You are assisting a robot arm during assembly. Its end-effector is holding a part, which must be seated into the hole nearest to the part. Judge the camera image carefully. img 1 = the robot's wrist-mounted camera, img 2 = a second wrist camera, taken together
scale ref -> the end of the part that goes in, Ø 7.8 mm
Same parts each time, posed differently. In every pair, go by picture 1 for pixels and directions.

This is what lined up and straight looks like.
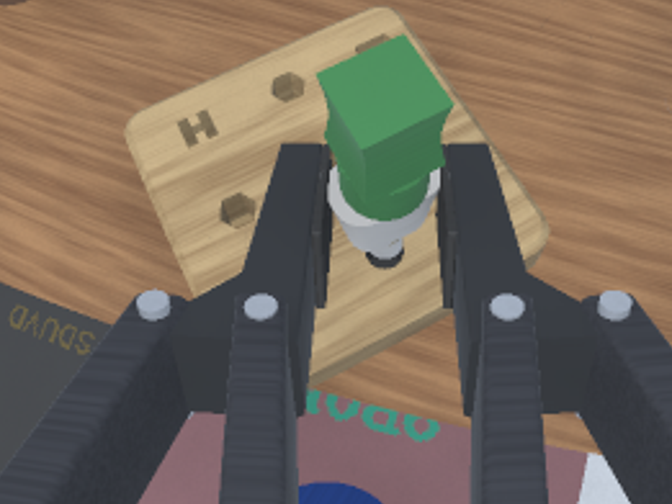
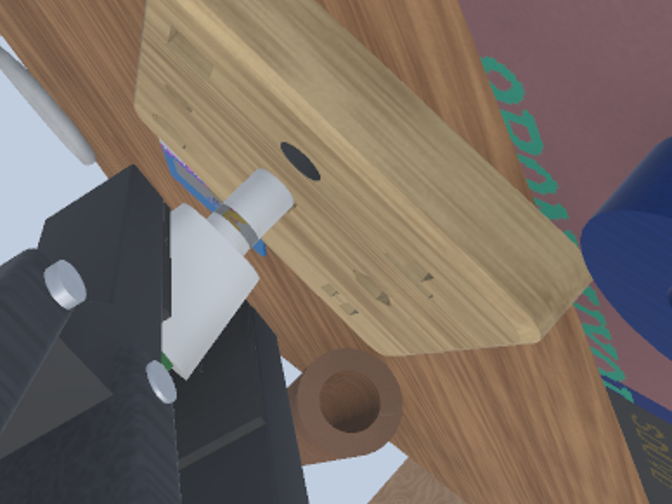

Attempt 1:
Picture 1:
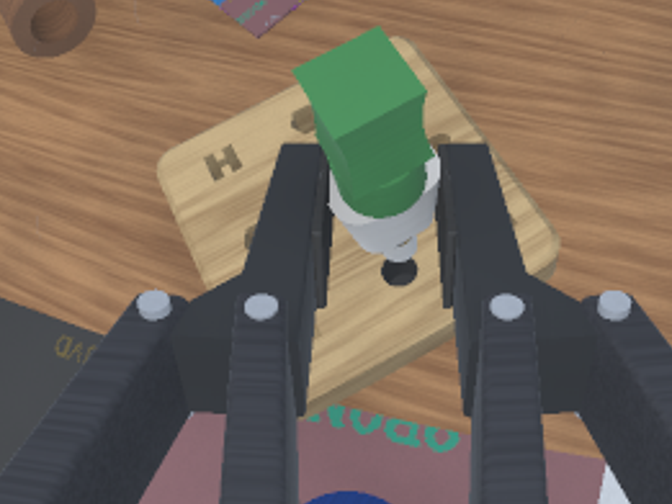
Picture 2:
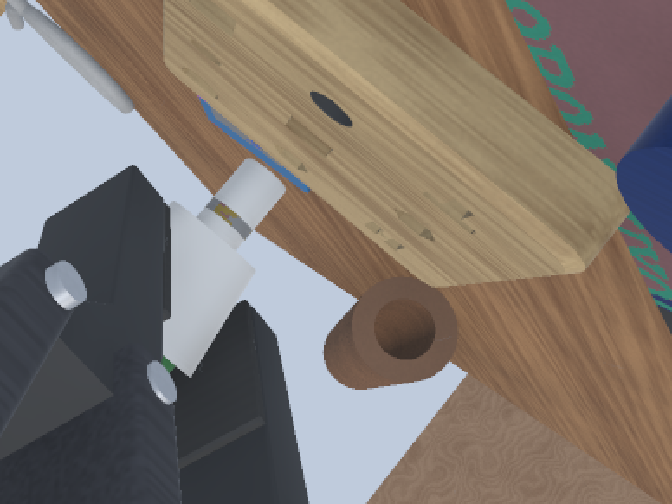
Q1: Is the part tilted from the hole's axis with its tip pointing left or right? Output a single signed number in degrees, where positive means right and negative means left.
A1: 0.0
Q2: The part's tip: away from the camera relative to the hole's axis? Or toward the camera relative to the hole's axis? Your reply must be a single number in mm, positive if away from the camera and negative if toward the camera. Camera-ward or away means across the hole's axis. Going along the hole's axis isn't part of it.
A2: -0.5
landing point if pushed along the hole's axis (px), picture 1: (405, 270)
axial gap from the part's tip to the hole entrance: 14.5 mm

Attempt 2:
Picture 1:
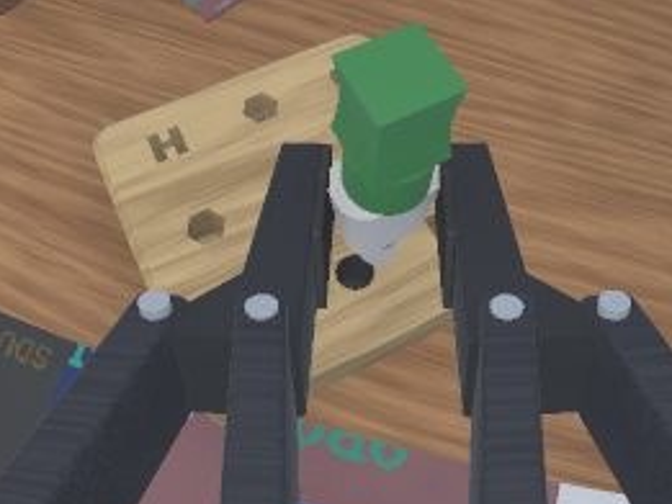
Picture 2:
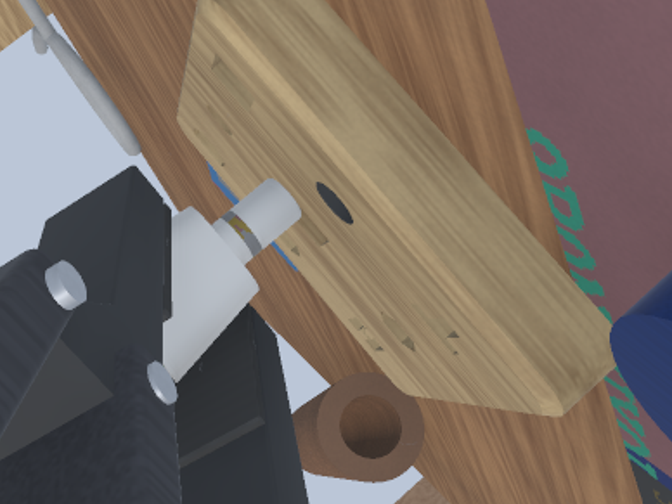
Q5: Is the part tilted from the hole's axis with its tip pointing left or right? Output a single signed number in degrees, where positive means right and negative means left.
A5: -0.1
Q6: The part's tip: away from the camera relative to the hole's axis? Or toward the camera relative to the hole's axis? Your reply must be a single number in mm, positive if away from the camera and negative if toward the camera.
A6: 3.6
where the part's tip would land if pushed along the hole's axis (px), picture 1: (375, 258)
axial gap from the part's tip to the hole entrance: 5.0 mm

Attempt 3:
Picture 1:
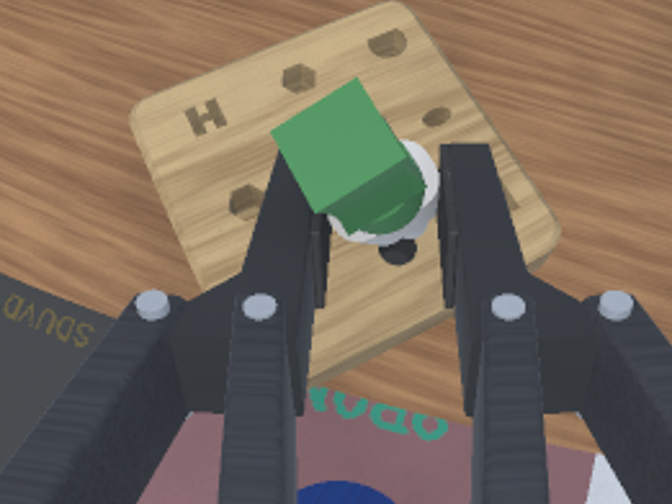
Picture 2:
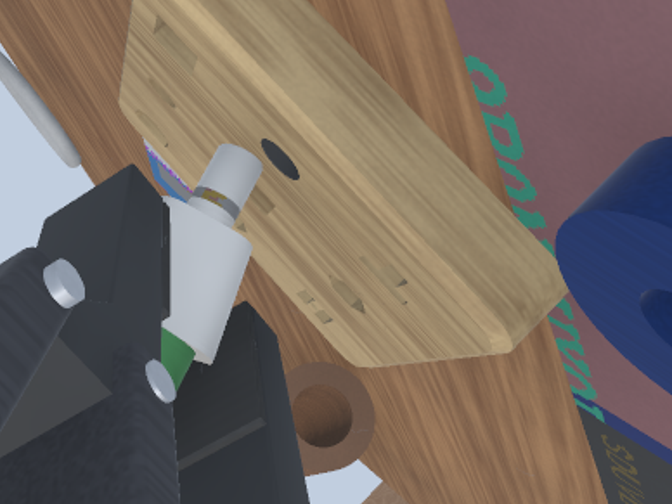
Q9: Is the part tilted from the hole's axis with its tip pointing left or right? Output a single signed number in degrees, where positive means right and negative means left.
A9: 12.2
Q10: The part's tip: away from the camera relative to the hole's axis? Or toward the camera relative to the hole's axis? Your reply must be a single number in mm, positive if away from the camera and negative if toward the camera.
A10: 5.1
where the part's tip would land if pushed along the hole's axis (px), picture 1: (409, 227)
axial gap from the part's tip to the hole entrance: 3.4 mm

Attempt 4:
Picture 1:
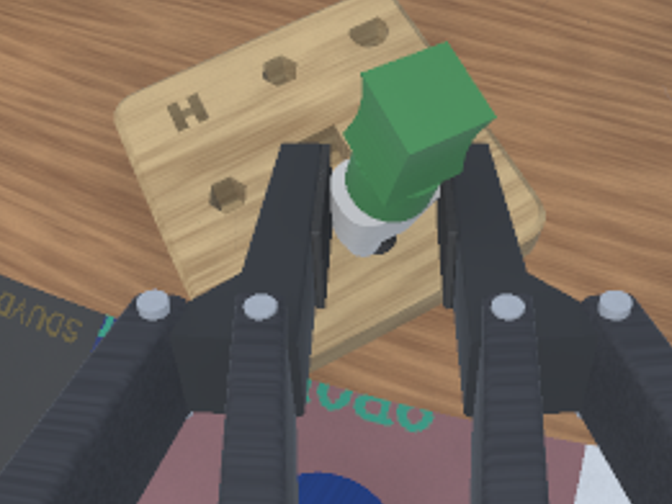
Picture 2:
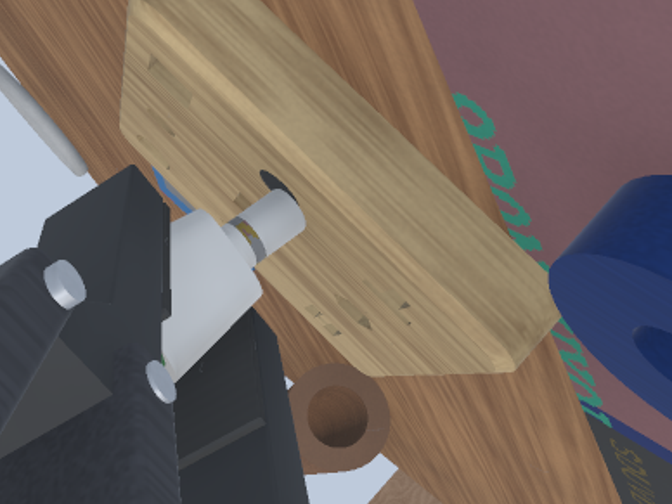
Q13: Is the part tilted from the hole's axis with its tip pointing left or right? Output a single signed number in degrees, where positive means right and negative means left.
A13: -10.8
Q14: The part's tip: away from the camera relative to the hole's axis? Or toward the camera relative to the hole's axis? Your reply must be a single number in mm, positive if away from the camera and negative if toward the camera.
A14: -1.0
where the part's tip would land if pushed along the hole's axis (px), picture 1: (362, 241)
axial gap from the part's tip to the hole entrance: 0.8 mm
